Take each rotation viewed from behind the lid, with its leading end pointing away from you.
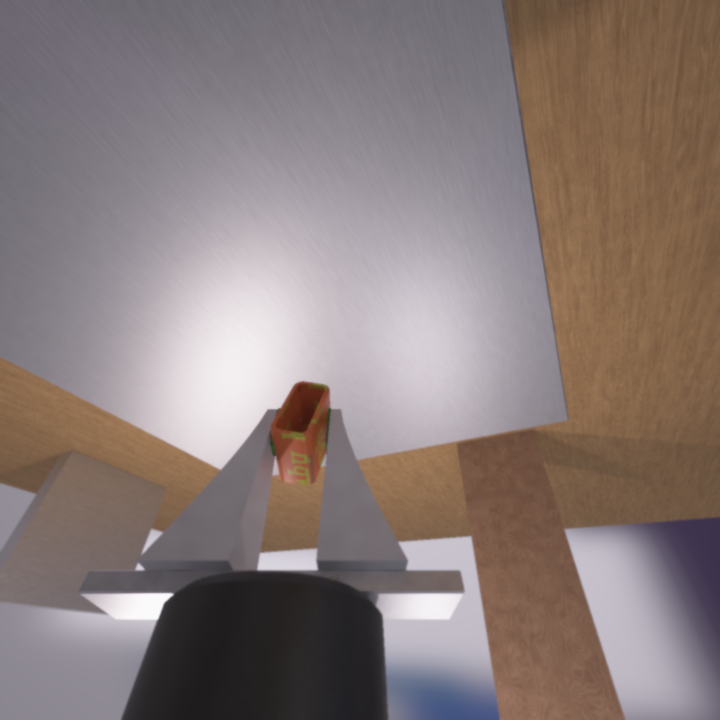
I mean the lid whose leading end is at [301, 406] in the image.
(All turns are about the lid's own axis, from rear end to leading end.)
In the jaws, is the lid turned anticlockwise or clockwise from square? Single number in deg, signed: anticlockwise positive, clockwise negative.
13

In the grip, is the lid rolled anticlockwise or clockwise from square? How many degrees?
anticlockwise, 13 deg

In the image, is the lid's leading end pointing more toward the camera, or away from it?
toward
